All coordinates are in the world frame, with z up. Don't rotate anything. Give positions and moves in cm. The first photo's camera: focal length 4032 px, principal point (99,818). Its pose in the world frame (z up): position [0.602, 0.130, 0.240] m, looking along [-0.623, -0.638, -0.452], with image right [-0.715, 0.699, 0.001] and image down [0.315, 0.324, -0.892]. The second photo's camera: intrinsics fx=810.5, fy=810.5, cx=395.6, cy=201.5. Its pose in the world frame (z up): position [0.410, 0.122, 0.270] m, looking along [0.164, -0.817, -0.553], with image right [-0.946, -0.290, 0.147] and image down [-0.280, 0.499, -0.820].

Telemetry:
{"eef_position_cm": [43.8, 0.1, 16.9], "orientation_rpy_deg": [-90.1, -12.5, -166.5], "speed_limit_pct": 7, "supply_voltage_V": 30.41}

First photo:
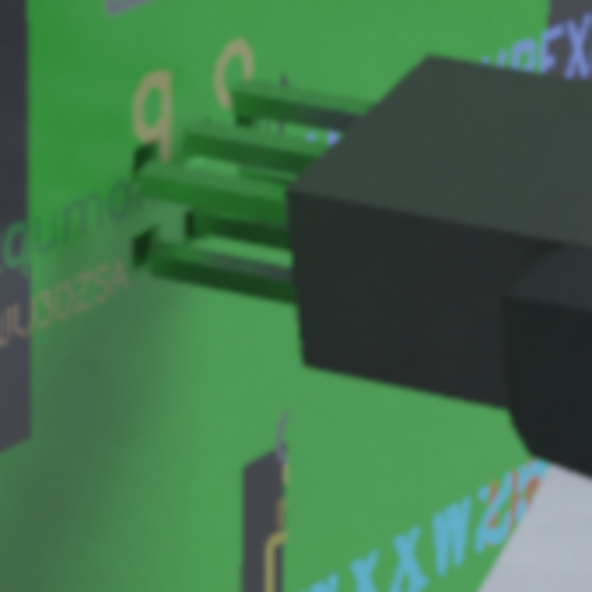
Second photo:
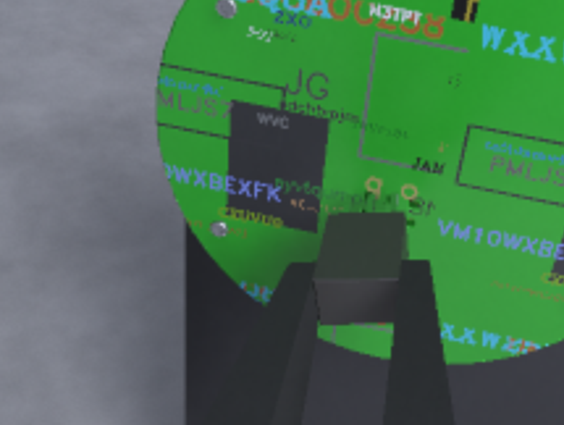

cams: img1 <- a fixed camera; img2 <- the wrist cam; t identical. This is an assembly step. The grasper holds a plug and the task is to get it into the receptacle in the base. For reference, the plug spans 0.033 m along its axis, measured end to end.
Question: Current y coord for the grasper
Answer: 0.1 cm
